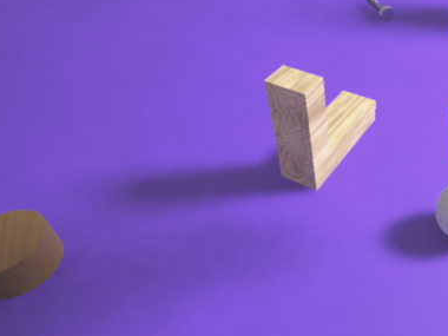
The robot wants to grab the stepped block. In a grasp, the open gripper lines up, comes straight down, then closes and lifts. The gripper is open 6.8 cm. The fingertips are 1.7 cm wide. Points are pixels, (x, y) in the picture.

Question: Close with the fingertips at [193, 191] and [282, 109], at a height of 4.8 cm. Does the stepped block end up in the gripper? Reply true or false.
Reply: false
